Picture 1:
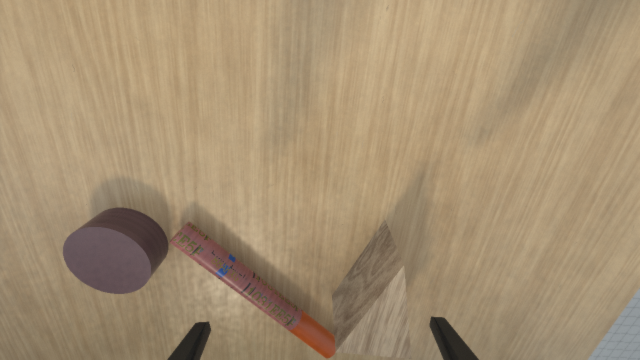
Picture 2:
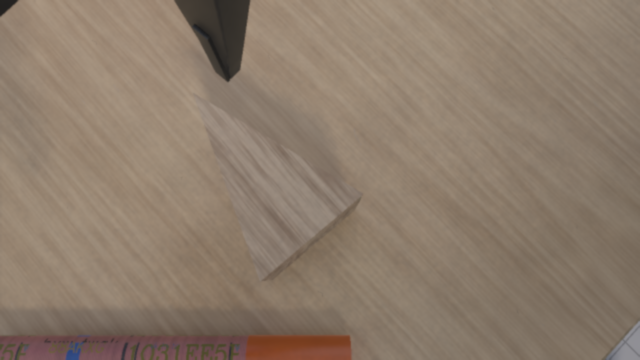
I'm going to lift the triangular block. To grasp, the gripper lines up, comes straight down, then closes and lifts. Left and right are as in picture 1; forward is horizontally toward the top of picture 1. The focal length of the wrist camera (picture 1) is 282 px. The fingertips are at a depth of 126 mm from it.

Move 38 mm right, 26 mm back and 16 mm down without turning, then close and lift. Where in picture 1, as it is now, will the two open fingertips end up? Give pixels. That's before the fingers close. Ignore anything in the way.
(298, 332) and (481, 328)

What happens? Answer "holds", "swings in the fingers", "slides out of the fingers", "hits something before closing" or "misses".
misses
